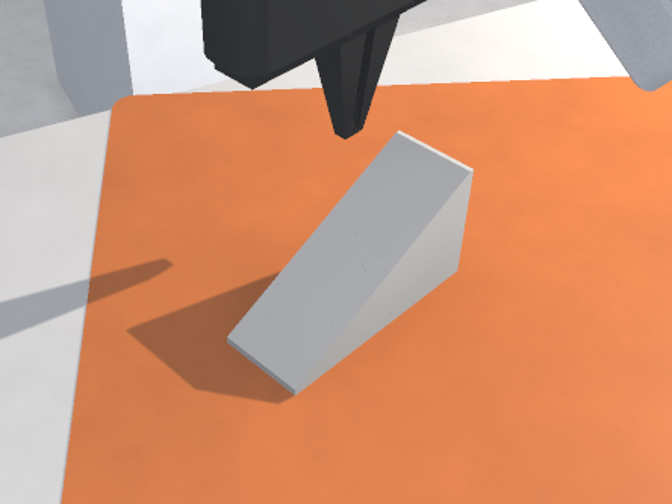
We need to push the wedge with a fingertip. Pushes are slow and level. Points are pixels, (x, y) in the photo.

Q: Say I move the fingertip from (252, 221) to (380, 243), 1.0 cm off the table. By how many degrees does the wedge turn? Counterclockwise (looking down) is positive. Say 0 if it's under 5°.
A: -13
